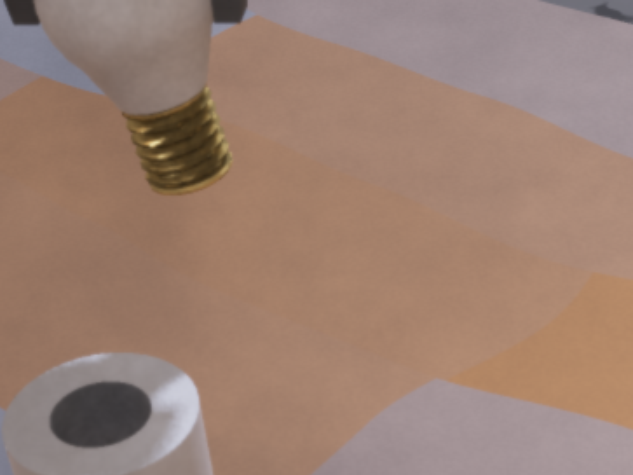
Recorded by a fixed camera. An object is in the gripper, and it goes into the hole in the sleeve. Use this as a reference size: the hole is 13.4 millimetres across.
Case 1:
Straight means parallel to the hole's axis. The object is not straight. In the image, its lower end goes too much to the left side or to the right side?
right
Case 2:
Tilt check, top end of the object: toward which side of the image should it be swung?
Right
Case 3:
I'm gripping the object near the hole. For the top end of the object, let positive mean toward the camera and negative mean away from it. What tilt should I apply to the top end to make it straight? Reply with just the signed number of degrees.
6
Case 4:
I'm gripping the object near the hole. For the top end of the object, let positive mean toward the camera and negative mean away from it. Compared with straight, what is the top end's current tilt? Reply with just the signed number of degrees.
-6
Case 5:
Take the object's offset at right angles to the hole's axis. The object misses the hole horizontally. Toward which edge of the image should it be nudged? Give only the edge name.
left
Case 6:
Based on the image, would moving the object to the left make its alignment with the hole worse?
No
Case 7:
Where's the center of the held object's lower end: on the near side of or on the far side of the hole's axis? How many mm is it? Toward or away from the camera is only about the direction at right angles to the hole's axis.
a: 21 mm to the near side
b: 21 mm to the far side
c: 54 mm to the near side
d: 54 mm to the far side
b
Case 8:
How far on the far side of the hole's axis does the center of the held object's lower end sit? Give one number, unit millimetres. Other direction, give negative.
21
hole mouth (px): (100,413)
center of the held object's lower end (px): (191,174)
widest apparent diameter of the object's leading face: 87 px
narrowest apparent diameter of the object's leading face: 38 px
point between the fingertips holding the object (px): (130,15)
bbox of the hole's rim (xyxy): [49, 381, 151, 447]
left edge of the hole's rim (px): (49,423)
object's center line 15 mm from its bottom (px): (154,69)
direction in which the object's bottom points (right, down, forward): [0.24, 0.74, 0.63]
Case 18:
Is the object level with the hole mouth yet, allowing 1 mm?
no
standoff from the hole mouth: 20 mm
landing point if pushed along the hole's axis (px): (212,296)
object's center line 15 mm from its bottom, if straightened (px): (173,70)
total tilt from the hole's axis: 11°
